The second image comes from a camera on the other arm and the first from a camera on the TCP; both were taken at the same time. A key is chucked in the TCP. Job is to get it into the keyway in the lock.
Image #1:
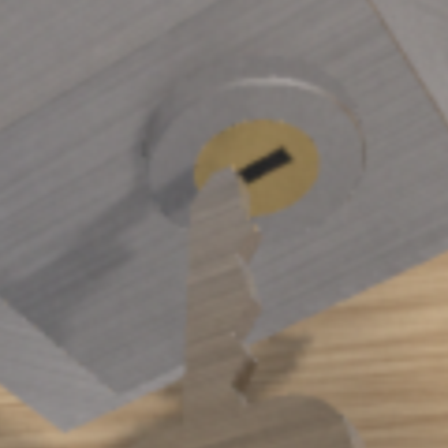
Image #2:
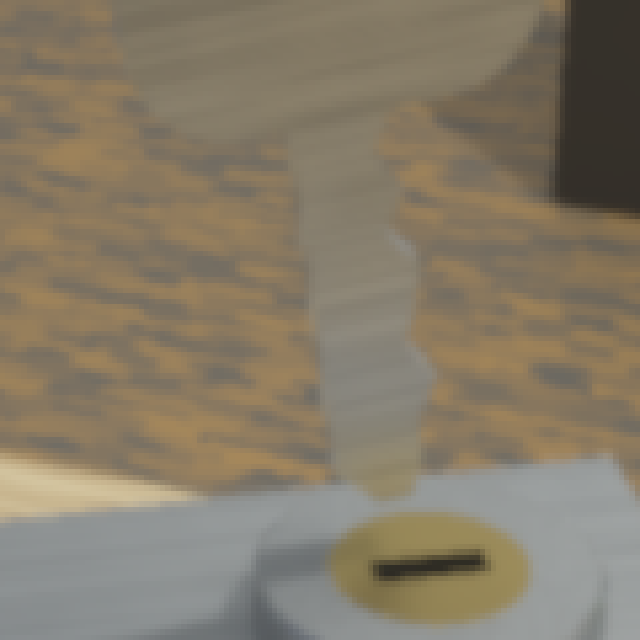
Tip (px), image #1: (227, 175)
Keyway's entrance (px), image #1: (257, 169)
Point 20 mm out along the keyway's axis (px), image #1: (282, 309)
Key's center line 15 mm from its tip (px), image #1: (225, 293)
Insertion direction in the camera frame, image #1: [-0.10, -0.73, 0.67]
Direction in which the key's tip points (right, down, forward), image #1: [0.01, -0.81, 0.59]
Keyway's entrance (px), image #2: (429, 566)
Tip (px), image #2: (392, 490)
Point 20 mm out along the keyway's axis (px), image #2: (444, 300)
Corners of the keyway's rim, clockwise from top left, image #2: (368, 562), (481, 550), (491, 570), (377, 583)
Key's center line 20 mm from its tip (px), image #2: (360, 233)
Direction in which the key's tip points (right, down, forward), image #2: [0.13, 0.82, 0.55]
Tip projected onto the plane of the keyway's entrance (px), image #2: (390, 535)
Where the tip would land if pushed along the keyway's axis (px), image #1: (223, 152)

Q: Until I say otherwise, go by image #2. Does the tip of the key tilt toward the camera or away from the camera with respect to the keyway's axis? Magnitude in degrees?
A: 4.3° away

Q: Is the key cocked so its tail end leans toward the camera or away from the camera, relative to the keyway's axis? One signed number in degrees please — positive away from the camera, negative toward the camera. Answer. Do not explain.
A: -4.3

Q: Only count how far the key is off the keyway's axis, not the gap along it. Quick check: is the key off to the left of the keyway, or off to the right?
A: It's off to the left.

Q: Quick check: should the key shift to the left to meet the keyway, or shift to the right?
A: It should shift to the right.

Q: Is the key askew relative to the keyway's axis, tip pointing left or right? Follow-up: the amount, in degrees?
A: 7.9° right

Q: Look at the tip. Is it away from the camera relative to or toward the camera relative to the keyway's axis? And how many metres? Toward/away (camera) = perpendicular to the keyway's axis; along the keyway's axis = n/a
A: 0.003 m away

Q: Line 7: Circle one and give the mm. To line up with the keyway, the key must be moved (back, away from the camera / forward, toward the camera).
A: Forward, toward the camera, 3 mm

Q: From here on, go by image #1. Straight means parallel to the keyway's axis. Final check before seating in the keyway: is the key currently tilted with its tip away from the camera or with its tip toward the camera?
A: It is tilted with its tip 5.3° toward the camera.

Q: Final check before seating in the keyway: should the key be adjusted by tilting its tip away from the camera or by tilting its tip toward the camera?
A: It should be adjusted by tilting its tip 5.3° away from the camera.
